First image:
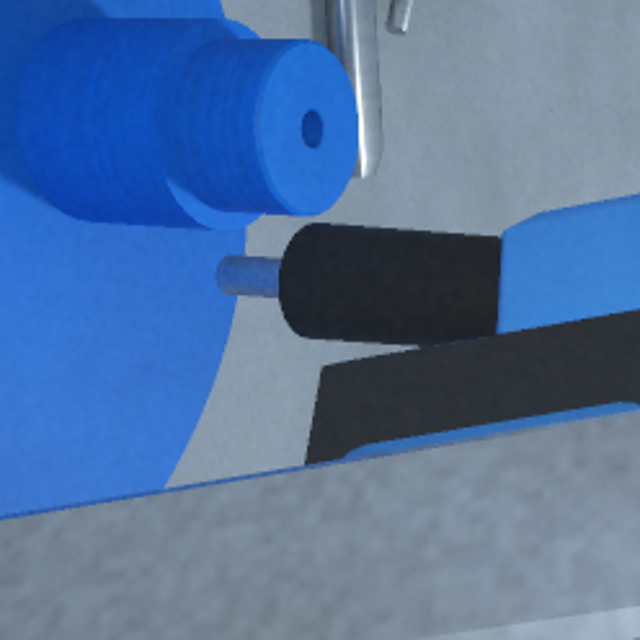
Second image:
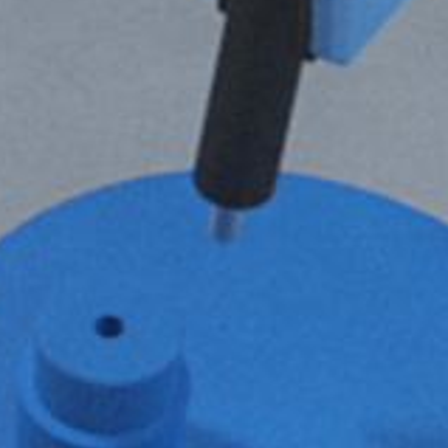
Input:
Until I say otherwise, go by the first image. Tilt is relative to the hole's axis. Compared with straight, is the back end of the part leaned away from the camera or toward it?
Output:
Toward the camera
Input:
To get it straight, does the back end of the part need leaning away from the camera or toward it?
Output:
Away from the camera
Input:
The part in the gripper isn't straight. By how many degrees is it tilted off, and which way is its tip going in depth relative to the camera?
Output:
2°, tip away from the camera
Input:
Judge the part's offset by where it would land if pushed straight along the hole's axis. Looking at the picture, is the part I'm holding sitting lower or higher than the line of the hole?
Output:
lower
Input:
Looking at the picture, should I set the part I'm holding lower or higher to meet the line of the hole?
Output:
higher
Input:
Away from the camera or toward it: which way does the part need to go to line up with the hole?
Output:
away
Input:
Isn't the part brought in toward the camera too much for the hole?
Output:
Yes
